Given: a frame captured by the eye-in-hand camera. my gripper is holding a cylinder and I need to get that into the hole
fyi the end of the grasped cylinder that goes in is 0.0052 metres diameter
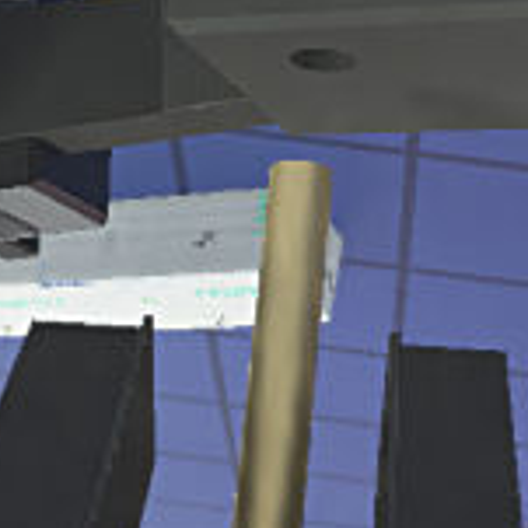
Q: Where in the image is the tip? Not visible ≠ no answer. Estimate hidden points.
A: (301, 171)
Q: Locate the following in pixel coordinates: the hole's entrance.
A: (322, 60)
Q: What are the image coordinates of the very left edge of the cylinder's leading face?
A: (270, 168)
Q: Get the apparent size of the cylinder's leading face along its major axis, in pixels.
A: 63 px
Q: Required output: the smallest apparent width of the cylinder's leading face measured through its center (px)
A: 22 px
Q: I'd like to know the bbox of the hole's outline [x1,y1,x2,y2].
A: [288, 48, 355, 72]
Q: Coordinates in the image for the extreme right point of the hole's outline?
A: (355, 63)
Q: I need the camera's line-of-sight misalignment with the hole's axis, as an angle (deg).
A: 69°
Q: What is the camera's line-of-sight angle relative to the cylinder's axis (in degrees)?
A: 70°
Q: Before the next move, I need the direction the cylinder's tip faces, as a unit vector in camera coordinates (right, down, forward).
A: [0.06, -0.90, 0.44]
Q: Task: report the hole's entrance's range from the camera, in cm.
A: 11.0 cm
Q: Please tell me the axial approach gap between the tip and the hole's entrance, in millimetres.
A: 10 mm
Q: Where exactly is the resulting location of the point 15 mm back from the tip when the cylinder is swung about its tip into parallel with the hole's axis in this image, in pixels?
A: (285, 357)
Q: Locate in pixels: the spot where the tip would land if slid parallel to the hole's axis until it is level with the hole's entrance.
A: (311, 63)
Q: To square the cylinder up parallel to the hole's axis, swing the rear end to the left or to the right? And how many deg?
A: 0°
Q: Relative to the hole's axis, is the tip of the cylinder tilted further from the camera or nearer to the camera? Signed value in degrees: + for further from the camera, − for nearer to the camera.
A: 5
